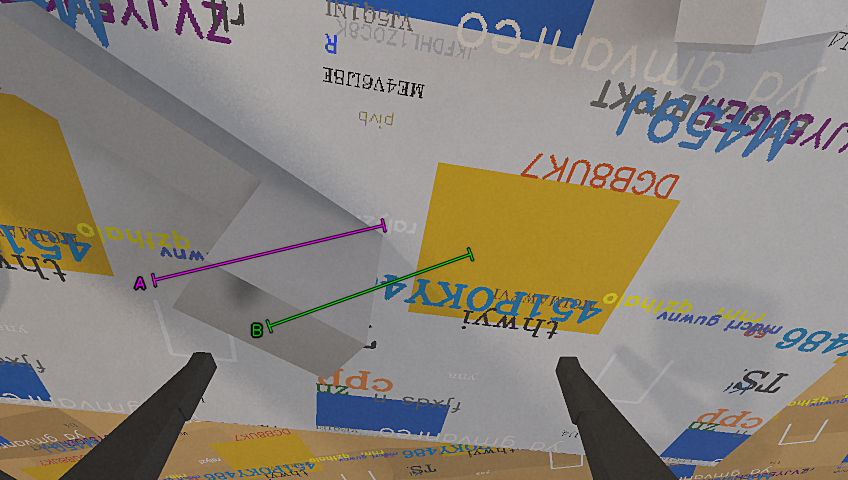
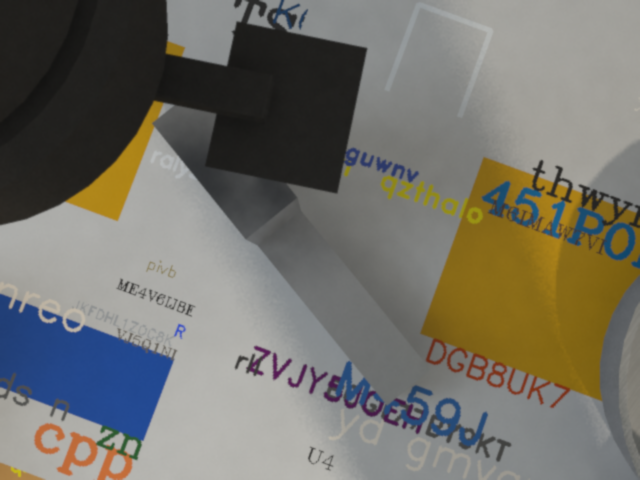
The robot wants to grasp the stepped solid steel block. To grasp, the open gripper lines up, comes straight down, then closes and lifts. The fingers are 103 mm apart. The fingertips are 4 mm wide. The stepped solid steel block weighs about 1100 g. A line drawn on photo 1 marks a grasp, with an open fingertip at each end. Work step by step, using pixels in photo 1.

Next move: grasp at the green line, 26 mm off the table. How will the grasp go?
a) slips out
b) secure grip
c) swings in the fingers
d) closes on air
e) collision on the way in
Open fingertips: (269, 326) and (470, 254)
Way in: clear.
The fingers overlap it by 41 mm from their tips.
They meet a corner or a slope.
That's too steep for friction to hold.
Answer: a
